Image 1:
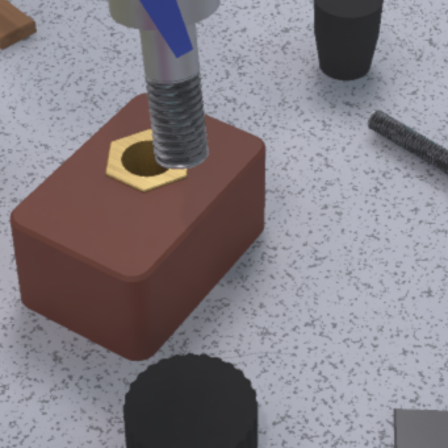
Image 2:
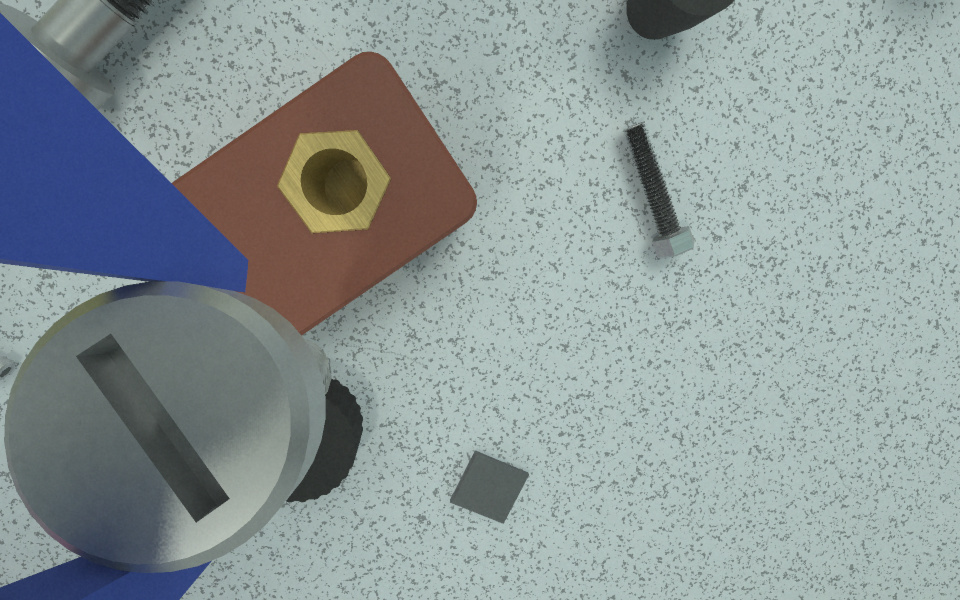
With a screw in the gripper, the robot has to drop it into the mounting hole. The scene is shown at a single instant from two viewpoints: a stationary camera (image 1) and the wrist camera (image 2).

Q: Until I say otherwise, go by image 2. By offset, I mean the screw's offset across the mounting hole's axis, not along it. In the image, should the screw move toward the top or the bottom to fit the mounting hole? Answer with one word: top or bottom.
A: top
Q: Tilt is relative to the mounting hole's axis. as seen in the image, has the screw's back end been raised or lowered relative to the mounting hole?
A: it's been raised.
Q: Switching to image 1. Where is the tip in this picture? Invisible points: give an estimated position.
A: (181, 156)
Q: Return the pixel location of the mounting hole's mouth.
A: (148, 158)
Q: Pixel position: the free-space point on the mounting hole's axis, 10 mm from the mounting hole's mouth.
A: (146, 135)
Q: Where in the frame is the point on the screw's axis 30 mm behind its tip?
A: (171, 63)
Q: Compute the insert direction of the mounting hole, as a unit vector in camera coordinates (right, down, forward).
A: [0.00, 0.76, 0.65]
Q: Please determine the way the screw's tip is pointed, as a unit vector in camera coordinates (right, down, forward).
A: [0.08, 0.87, 0.48]
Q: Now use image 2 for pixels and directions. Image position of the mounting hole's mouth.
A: (334, 182)
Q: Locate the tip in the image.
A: (294, 373)
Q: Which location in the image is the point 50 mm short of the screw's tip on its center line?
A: (190, 413)
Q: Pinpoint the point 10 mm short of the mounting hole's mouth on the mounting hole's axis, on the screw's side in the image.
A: (327, 180)
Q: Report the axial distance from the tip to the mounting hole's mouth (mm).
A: 37.1 mm
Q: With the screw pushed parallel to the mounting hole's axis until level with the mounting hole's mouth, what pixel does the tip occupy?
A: (327, 333)
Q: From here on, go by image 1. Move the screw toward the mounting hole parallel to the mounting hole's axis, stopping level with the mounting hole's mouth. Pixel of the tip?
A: (185, 246)
